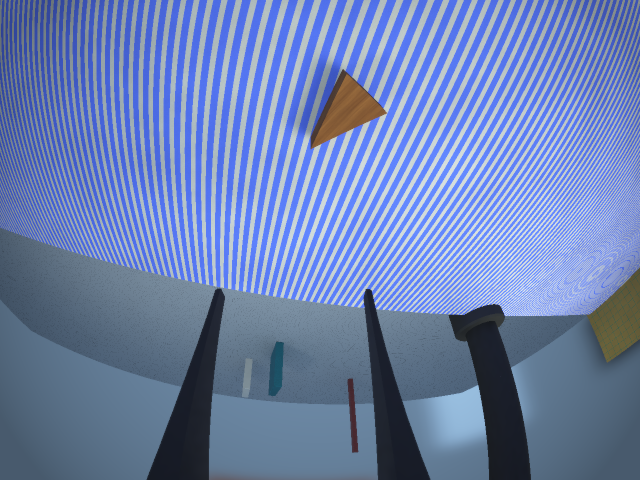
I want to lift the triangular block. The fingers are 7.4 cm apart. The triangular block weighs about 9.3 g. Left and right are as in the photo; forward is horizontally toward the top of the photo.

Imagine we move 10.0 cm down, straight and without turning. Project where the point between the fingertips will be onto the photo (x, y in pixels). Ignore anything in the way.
(298, 185)

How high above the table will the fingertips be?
-0.9 cm

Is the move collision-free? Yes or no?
No

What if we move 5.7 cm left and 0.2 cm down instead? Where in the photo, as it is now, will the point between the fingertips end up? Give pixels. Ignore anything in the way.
(190, 288)

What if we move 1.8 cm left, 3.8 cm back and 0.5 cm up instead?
(269, 334)
